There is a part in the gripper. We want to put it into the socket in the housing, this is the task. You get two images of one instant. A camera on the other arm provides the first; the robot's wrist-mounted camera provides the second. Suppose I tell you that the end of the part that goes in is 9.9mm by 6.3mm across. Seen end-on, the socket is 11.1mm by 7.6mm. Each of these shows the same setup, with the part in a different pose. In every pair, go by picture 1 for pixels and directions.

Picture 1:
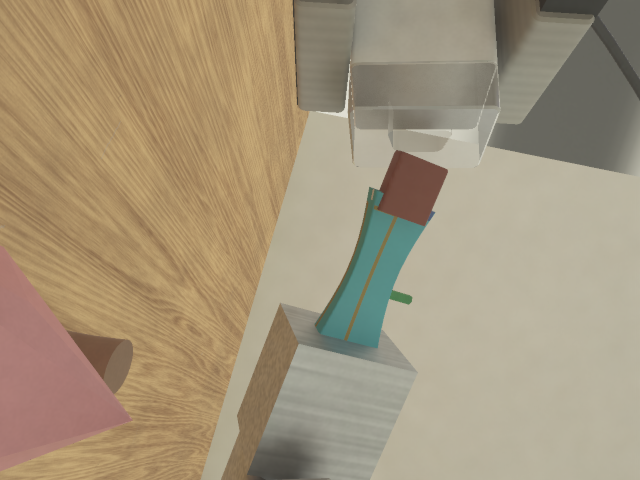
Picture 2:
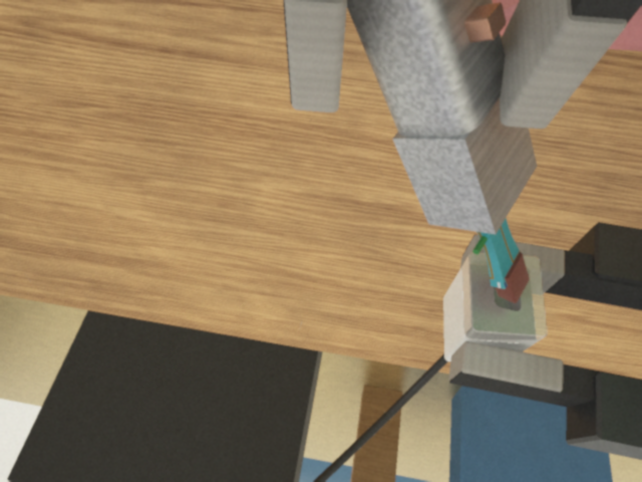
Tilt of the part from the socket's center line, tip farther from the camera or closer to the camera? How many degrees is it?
26 deg closer

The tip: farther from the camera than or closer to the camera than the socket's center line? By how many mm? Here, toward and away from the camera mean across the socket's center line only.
1 mm closer

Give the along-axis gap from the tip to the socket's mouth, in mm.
4

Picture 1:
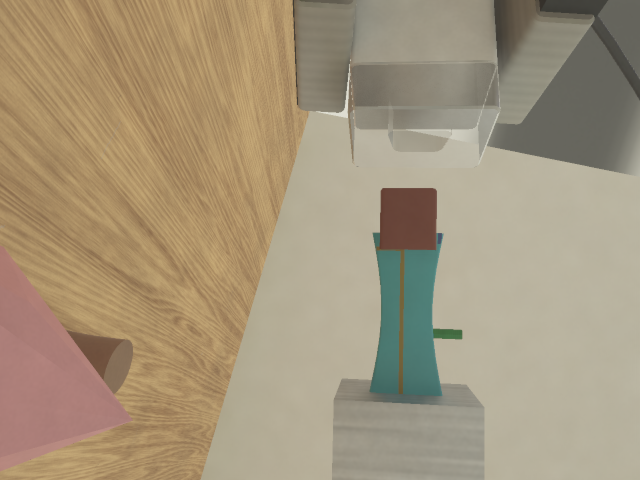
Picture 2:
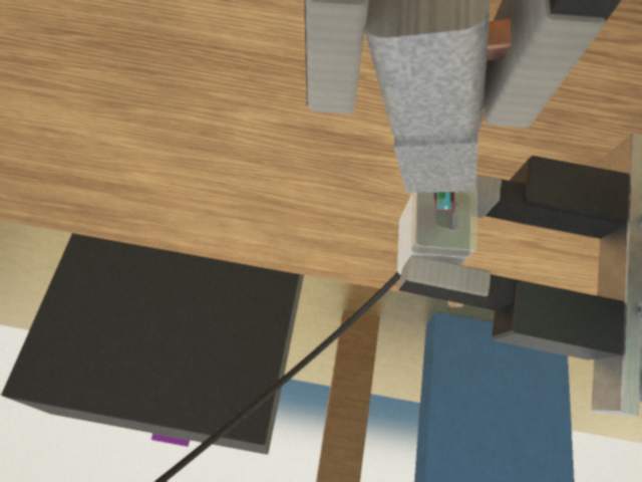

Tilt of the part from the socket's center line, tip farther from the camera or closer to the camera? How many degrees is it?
15 deg closer

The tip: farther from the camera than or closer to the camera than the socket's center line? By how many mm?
3 mm farther

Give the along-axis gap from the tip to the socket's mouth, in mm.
9

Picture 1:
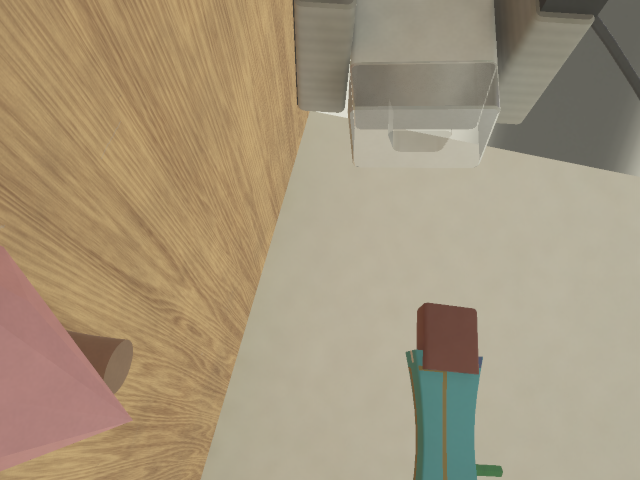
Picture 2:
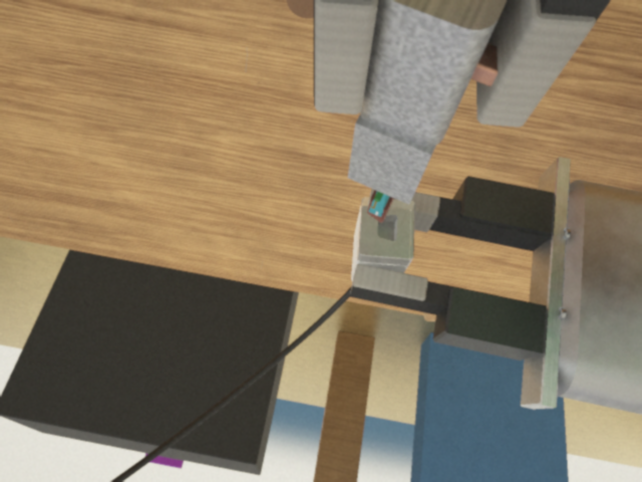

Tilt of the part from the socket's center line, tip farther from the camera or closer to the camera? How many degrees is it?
0 deg

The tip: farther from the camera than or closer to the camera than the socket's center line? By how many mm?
7 mm farther

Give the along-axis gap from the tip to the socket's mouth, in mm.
29

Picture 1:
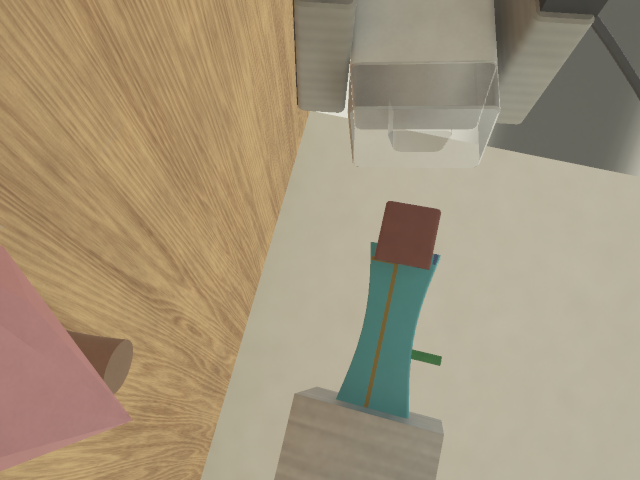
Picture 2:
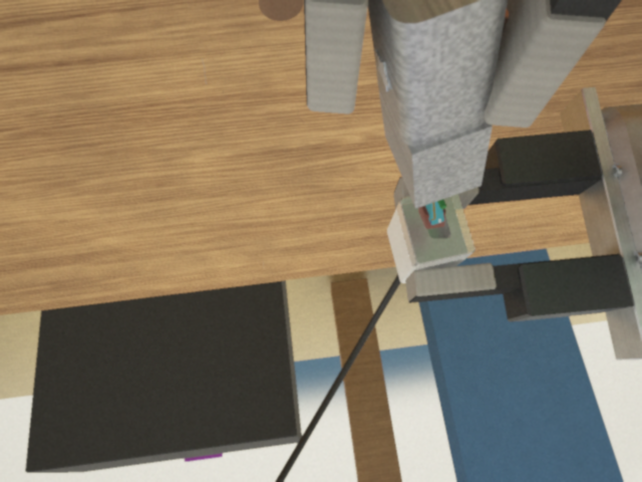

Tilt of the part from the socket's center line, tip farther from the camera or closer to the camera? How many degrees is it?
8 deg closer

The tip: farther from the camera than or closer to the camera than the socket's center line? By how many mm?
4 mm farther

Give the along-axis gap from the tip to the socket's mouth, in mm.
11
